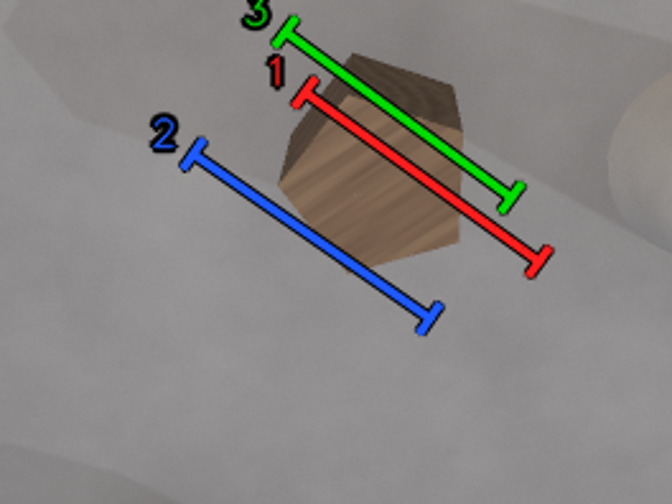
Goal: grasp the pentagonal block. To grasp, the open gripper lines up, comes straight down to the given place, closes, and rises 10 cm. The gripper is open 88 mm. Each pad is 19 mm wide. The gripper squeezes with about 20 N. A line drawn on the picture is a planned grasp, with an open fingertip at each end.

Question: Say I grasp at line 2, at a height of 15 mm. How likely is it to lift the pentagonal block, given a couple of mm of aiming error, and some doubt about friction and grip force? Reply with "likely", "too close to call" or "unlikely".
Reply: unlikely
